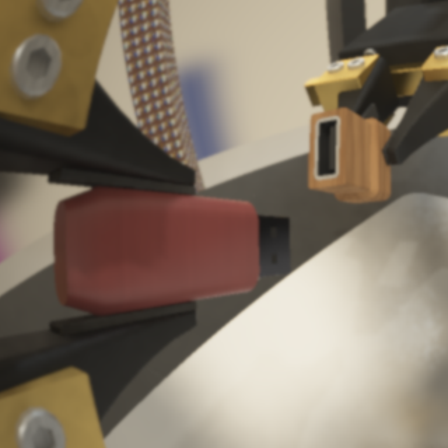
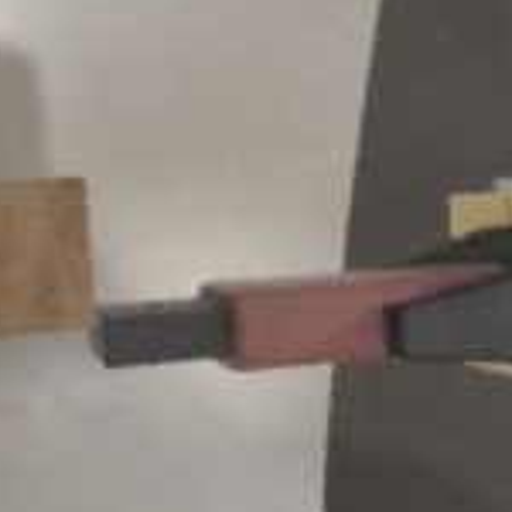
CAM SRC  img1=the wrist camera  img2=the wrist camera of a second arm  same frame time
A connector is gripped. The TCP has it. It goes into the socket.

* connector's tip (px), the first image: (282, 245)
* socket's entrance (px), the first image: (327, 147)
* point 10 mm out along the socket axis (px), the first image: (302, 137)
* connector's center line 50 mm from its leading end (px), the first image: (65, 252)
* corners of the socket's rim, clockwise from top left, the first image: (318, 122), (337, 118), (336, 174), (317, 177)
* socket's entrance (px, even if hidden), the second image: (76, 244)
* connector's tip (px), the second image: (95, 335)
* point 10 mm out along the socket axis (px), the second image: (204, 232)
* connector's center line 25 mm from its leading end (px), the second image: (337, 315)
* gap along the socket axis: 3.4 mm
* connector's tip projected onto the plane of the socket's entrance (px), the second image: (61, 340)
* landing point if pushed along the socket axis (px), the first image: (291, 245)
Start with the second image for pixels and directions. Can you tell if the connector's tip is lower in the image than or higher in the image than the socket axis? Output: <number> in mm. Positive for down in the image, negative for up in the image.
+7.4
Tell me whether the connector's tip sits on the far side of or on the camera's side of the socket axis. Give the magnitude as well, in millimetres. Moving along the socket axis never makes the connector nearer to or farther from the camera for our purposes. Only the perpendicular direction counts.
far side, 21.5 mm
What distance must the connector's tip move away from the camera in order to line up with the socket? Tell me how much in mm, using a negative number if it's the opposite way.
-21.5
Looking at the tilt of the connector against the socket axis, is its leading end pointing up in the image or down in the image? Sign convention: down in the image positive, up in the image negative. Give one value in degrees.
-2
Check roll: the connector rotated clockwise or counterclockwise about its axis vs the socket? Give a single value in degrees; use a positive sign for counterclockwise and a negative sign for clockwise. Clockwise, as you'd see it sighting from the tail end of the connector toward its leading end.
-1
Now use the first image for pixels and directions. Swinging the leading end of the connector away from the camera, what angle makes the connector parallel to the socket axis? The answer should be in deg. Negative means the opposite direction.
+3
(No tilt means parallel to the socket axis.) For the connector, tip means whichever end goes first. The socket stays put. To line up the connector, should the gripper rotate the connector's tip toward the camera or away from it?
Rotate the tip 3° away from the camera.
